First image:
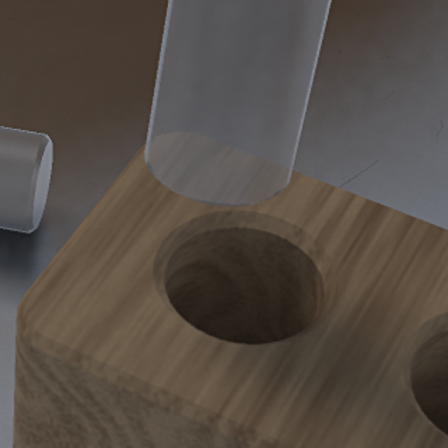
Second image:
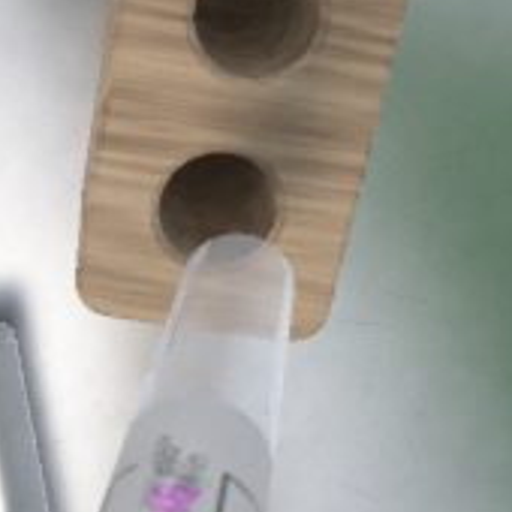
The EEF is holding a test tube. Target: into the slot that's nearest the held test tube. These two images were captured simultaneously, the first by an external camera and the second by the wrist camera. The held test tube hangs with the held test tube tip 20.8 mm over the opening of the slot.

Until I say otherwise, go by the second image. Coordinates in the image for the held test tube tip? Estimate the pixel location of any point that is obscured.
(238, 282)
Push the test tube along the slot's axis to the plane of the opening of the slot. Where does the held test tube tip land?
(228, 242)
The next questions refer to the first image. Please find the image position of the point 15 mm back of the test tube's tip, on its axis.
(235, 72)
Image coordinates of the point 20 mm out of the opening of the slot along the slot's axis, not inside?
(264, 175)
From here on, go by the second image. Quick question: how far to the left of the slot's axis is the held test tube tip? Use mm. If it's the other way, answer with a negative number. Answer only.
-0.3
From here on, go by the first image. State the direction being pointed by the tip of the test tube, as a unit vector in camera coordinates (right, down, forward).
[-0.08, 0.77, 0.64]
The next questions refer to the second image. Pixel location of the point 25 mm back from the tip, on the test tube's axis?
(224, 342)
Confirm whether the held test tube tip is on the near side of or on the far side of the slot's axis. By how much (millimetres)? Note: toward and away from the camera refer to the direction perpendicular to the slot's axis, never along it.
6.8 mm to the far side
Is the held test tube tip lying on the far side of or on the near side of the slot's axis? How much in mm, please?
6.8 mm to the far side
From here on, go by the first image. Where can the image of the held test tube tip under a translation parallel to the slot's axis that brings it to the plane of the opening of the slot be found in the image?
(200, 273)
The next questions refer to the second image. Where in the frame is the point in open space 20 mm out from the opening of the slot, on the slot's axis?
(228, 249)
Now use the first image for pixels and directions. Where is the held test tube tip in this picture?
(216, 169)
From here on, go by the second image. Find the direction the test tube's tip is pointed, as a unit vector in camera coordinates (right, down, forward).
[0.21, -0.38, 0.90]
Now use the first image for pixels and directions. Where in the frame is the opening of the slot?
(245, 275)
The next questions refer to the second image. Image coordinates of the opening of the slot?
(218, 212)
